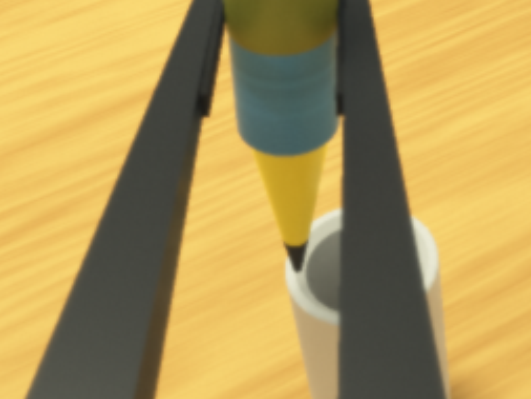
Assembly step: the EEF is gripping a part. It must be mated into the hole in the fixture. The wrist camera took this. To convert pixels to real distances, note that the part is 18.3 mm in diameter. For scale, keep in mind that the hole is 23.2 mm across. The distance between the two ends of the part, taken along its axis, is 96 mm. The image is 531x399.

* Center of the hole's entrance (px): [361, 260]
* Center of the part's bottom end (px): [297, 268]
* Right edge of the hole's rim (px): [417, 249]
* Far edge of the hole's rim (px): [352, 218]
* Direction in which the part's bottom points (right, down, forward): [-0.01, 0.82, 0.57]
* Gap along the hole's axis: 2.6 mm
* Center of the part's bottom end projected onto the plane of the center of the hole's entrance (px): [299, 277]

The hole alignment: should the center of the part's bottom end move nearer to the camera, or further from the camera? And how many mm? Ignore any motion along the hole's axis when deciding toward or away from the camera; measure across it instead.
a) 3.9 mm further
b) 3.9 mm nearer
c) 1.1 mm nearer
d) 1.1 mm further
d

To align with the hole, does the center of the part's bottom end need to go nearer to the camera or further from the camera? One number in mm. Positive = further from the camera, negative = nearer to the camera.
1.1

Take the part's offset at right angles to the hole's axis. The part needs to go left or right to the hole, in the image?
Right

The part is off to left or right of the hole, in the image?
Left

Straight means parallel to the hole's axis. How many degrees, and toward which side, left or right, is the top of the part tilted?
5 degrees, right
